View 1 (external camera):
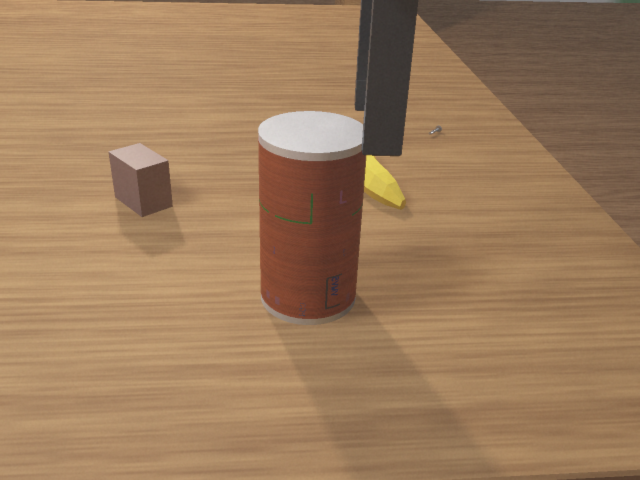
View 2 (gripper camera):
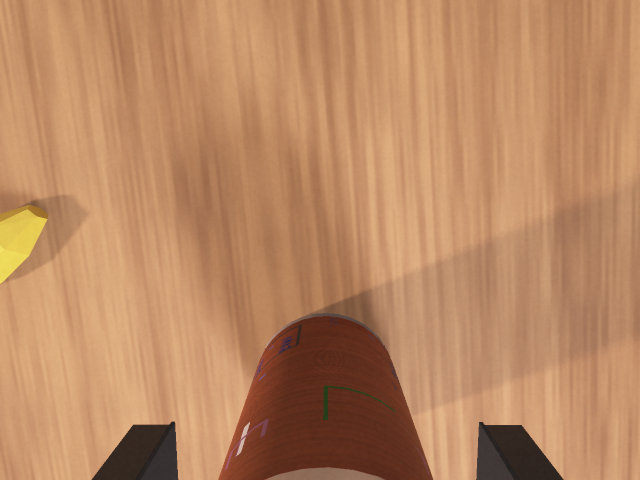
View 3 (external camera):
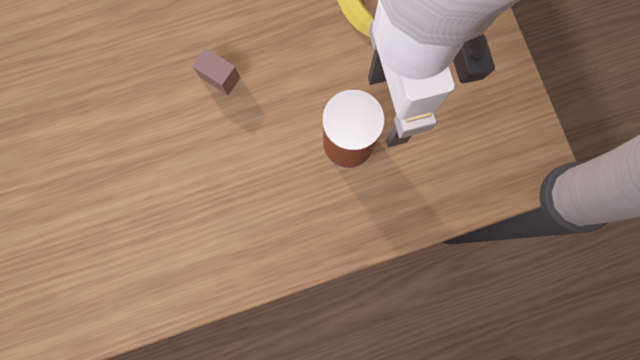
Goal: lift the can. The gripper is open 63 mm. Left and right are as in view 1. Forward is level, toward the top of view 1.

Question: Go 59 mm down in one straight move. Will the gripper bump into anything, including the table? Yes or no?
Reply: No
